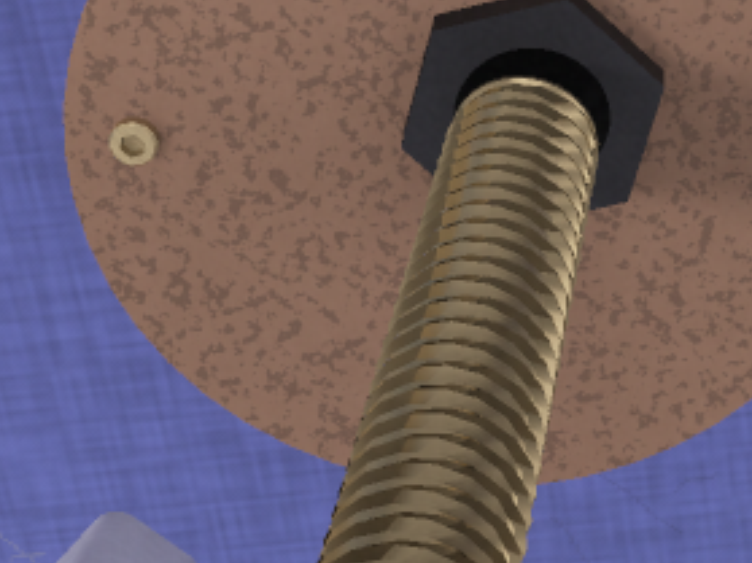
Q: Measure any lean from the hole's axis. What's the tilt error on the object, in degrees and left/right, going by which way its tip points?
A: 5.6° right
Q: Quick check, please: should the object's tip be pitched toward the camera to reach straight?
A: No
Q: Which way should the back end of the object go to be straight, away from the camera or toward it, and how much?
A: Toward the camera, 3.2 degrees.
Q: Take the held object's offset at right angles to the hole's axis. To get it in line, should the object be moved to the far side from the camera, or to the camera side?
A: To the camera side, 0.7 mm.
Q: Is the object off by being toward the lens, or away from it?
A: Away from the lens, 0.7 mm.
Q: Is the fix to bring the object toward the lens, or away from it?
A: Toward the lens, 0.7 mm.
